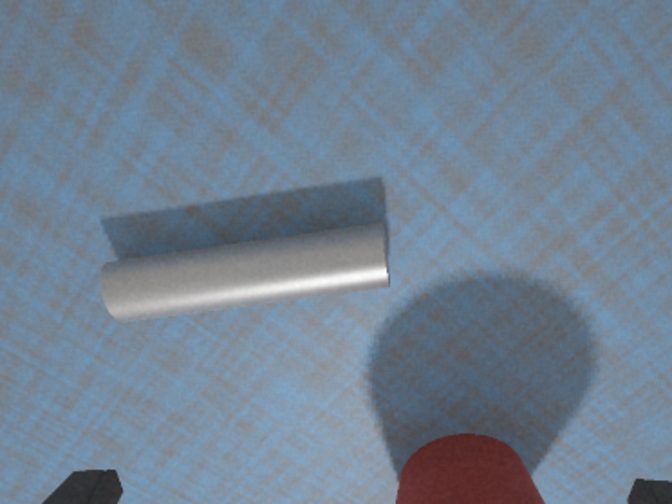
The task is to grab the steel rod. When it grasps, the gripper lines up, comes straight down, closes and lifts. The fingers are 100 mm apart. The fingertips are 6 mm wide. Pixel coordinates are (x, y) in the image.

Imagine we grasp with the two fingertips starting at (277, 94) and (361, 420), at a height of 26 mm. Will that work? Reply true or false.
false
